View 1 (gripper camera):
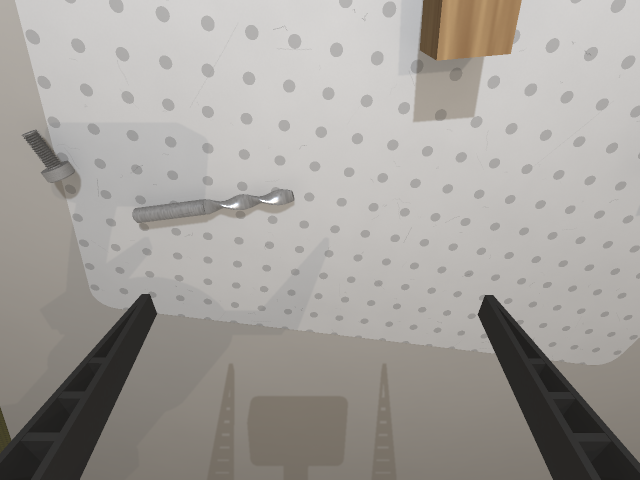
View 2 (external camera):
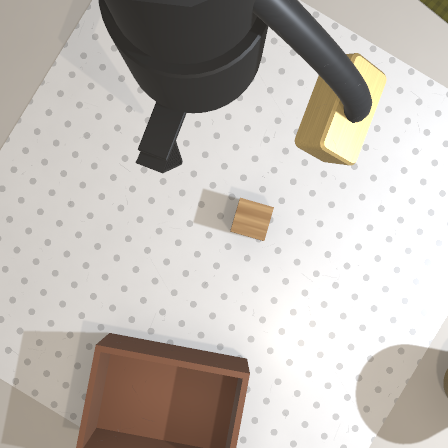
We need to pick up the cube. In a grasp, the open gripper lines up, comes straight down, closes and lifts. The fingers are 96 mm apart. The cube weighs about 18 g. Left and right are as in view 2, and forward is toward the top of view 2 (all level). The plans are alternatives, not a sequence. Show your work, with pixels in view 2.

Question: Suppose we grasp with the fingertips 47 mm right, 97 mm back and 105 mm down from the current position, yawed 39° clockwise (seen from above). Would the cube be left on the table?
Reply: Open fingertips: (212, 261) and (305, 207)
Their height above the table: 19 mm
Way in: clear.
The fingers overlap it by 12 mm from their tips.
They meet a corner or a slope.
That's too steep for friction to hold.
Answer: Yes.

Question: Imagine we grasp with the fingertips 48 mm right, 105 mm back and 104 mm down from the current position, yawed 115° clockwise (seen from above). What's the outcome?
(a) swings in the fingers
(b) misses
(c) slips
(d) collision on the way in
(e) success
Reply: Open fingertips: (223, 204) and (298, 280)
Their height above the table: 19 mm
Way in: clear.
The fingers overlap it by 12 mm from their tips.
They meet a corner or a slope.
That's too steep for friction to hold.
Answer: c

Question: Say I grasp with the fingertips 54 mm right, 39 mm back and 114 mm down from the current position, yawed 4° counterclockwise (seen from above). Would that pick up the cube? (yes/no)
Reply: Open fingertips: (250, 221) and (281, 121)
Their height above the table: 10 mm
Way in: a finger hits the cube at (247, 219).
Answer: no

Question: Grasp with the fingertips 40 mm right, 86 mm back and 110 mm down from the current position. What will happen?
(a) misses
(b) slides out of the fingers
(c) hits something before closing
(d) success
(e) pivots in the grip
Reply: Open fingertips: (232, 271) and (270, 172)
Their height above the table: 14 mm
Way in: clear.
The fingers overlap it by 17 mm from their tips.
Width at the pads: 31 mm
Once gripped, the pads press on it head-on.
Weight: about 18 g
Center of mass: (251, 219), 1 mm horizontally from the middle of where it's gripped
The pads can hold that.
Answer: d

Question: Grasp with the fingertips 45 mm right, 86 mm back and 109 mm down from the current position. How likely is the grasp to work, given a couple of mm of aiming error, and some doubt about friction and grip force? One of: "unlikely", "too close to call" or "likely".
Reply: Open fingertips: (237, 271) and (276, 172)
Their height above the table: 14 mm
Way in: clear.
The fingers overlap it by 17 mm from their tips.
Width at the pads: 31 mm
Once gripped, the pads press on it about 5° from head-on.
Weight: about 18 g
Center of mass: (251, 219), 6 mm horizontally from the middle of where it's gripped
The pads can hold that.
Answer: likely
